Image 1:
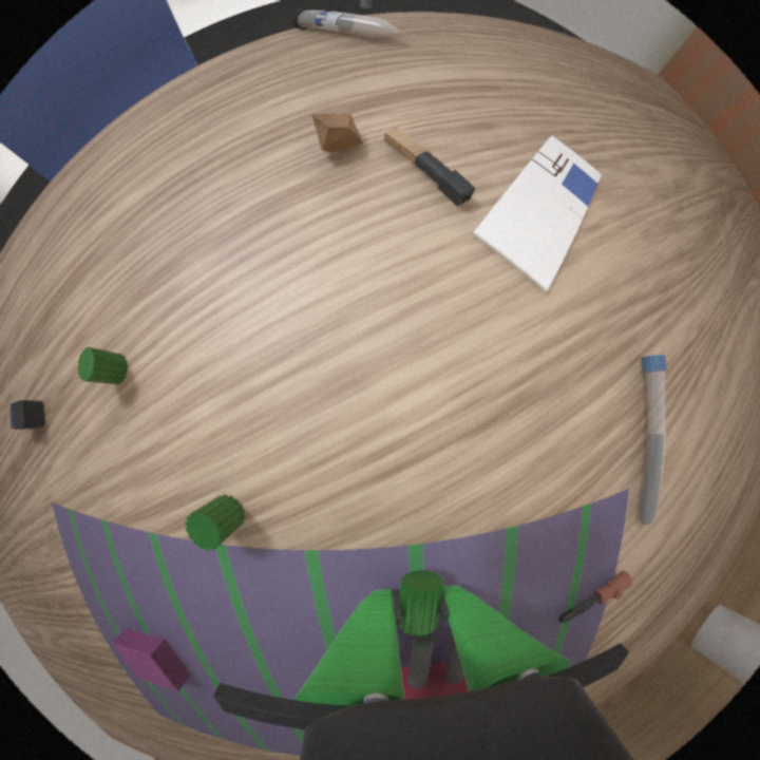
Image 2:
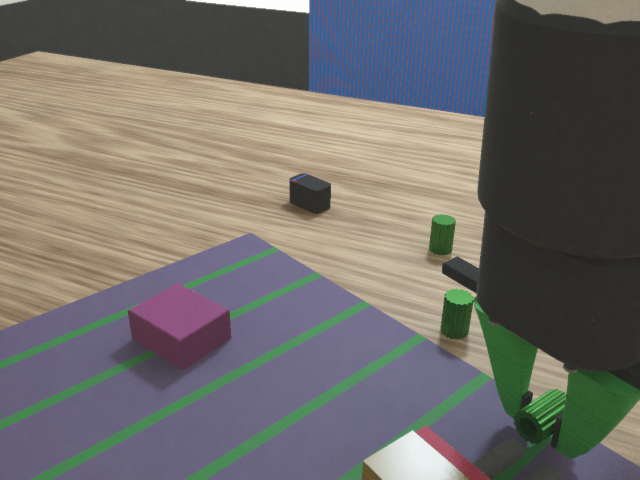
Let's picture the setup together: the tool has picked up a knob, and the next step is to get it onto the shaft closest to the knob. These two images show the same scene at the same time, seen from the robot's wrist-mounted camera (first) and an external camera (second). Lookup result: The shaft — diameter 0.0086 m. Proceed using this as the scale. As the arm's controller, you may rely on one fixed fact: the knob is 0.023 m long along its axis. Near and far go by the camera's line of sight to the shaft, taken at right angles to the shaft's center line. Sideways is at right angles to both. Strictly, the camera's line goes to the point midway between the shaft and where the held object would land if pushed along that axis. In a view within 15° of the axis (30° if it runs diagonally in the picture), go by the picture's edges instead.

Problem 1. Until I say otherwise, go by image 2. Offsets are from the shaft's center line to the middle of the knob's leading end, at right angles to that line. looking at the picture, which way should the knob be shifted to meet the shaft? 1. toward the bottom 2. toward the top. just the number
1
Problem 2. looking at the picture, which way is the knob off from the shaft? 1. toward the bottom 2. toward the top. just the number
2
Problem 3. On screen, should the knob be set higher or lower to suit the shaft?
lower
